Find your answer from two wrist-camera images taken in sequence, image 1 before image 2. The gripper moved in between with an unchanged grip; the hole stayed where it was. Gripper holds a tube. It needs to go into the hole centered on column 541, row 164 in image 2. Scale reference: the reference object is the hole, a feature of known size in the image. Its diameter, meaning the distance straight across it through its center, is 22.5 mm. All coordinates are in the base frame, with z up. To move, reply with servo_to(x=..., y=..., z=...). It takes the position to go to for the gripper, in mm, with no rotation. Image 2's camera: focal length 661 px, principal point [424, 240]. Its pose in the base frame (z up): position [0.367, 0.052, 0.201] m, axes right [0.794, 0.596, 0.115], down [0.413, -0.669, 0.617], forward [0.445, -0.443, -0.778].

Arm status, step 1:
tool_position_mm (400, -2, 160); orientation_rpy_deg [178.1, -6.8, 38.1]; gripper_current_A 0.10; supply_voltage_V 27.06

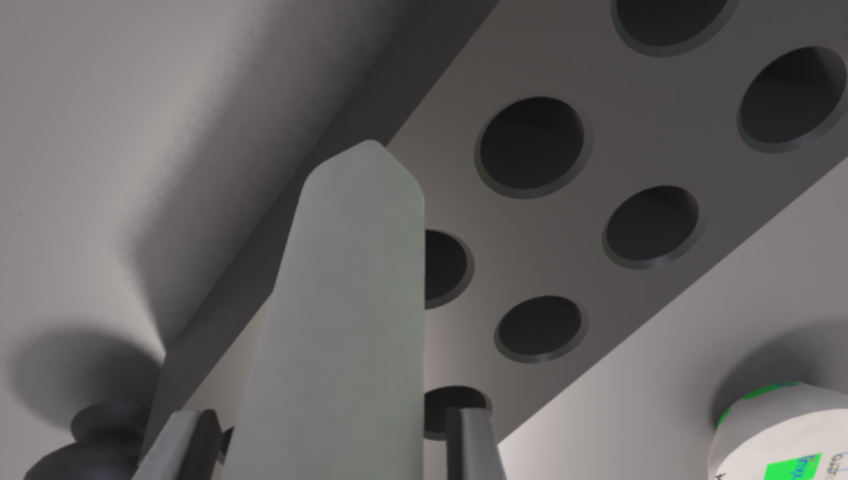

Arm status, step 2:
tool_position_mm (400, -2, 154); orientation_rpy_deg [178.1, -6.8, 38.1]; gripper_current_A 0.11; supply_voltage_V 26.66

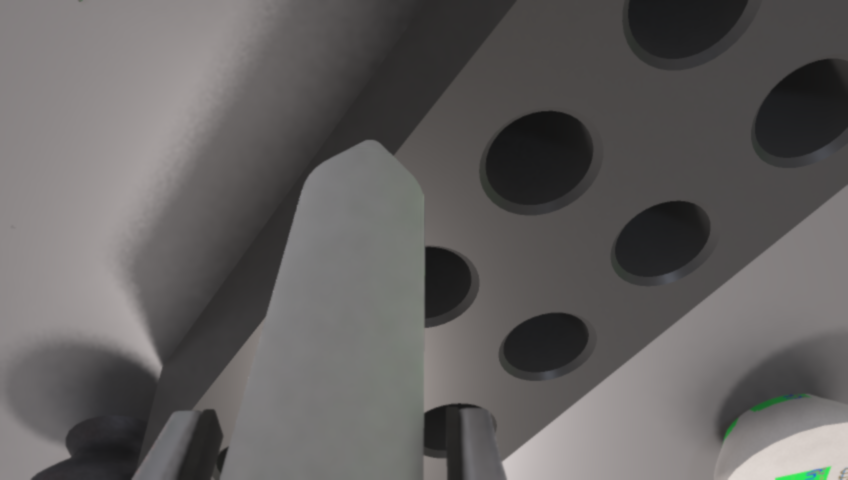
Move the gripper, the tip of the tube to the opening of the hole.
servo_to(x=432, y=13, z=152)
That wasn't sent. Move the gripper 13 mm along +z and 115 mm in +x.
servo_to(x=515, y=-2, z=167)
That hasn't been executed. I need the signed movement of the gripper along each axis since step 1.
(0, 0, -6)
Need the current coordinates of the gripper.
(400, -2, 154)
